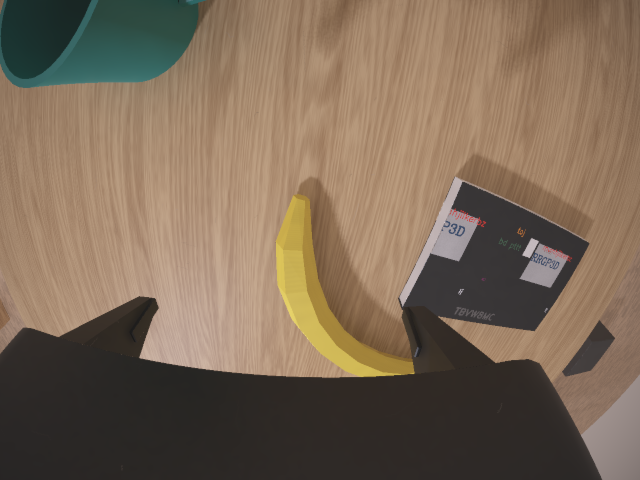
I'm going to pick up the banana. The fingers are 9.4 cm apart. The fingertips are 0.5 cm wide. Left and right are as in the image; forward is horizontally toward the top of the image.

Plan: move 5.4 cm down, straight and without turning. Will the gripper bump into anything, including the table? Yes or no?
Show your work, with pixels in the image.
Path of the gripper's tip: (272, 311) to (287, 242)
Height above the table: 7.8 cm to 2.4 cm
Nothing is in the way.
Answer: No

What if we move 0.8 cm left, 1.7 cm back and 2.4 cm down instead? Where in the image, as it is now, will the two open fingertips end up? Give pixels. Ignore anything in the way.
(174, 299) and (368, 307)

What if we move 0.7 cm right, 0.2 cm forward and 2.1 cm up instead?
(148, 336) and (439, 346)

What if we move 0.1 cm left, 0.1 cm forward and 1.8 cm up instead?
(134, 331) and (413, 345)

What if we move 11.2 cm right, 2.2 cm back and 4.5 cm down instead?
(409, 286) and (539, 280)
